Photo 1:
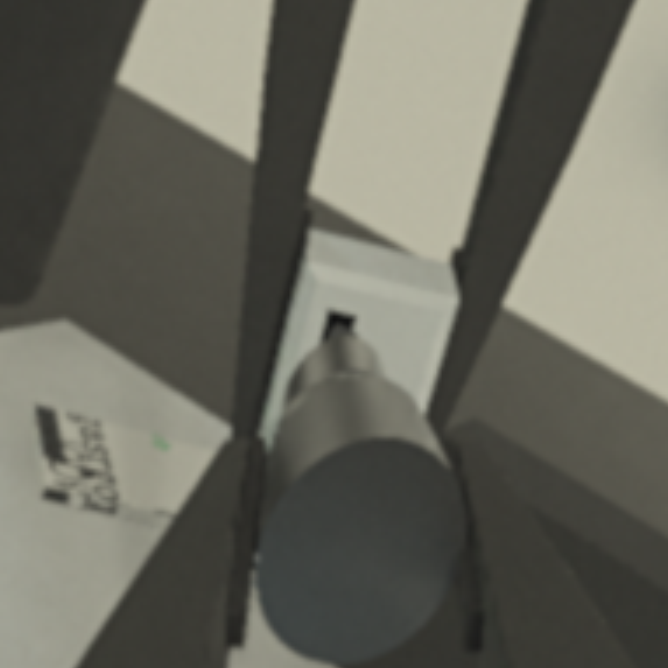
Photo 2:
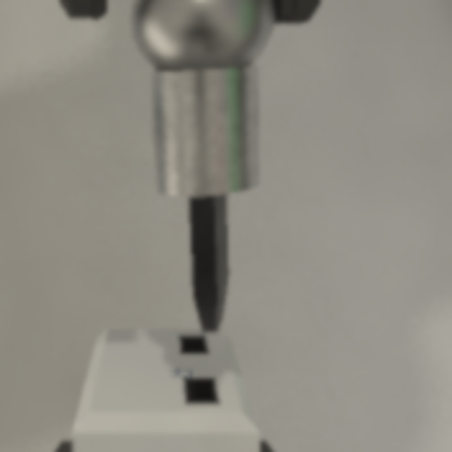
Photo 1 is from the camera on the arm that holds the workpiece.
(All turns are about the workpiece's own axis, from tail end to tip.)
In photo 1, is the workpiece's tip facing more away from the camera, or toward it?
away

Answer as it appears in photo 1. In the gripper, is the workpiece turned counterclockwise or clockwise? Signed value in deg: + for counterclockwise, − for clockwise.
-23.9
